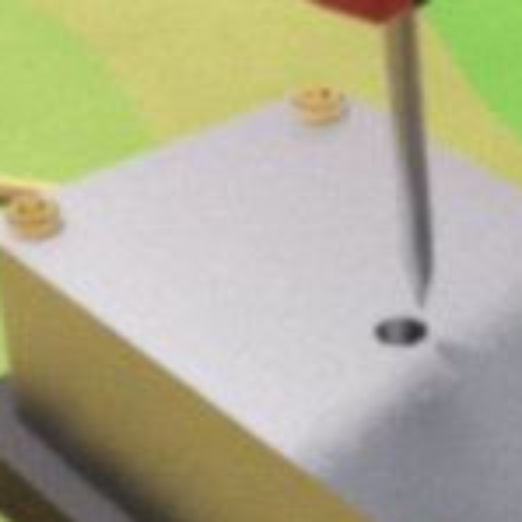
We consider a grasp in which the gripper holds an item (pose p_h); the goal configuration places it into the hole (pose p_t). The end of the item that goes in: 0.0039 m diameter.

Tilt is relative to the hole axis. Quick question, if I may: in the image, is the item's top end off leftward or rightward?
It is off 3.0° leftward.
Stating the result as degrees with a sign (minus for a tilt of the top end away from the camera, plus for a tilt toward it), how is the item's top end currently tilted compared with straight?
+1.9°
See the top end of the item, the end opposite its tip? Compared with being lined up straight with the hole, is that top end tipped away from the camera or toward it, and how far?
Toward the camera, 1.9 degrees.
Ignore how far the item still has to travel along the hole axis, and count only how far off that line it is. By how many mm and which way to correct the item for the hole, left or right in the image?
2.3 mm left
